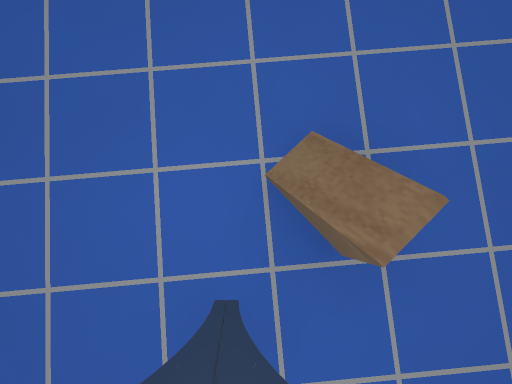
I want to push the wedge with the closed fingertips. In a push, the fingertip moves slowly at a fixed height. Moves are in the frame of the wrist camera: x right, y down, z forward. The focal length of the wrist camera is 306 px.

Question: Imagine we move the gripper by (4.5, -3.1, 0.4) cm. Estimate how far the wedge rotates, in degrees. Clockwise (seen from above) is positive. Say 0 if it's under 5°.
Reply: -17

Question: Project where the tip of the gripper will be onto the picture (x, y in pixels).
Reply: (343, 222)

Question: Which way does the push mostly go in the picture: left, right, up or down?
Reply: right

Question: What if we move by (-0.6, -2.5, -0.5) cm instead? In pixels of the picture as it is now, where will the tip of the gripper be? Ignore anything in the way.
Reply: (207, 243)

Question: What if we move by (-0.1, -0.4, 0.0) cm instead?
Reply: (225, 297)

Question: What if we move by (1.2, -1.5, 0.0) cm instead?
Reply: (258, 267)
